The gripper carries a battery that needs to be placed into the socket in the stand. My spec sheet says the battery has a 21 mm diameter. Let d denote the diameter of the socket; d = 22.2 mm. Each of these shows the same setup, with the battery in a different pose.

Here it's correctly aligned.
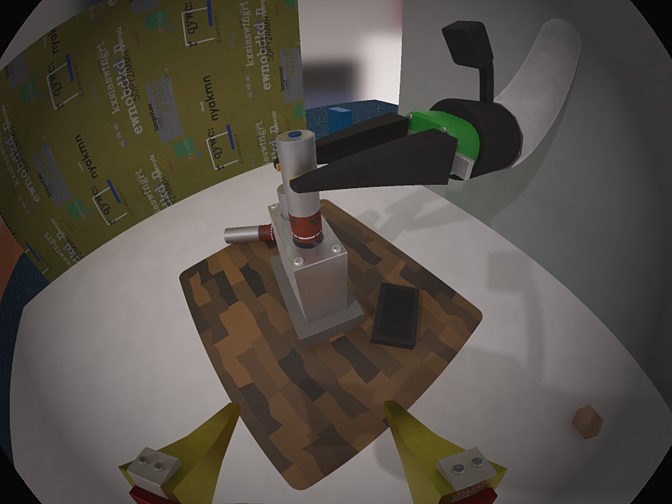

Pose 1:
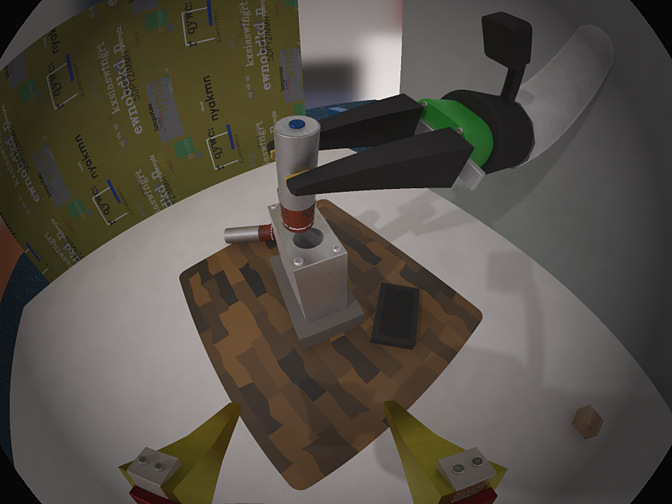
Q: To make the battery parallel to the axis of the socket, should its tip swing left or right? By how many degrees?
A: 4.8° right
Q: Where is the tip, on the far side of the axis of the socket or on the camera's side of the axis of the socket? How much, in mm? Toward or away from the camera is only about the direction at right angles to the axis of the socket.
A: 1.2 mm to the camera's side
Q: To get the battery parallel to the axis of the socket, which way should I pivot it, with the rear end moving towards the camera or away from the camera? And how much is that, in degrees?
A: 14.9° away
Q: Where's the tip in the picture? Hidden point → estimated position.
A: [298, 220]
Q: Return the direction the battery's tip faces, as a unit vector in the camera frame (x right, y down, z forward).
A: [-0.11, 0.50, 0.86]
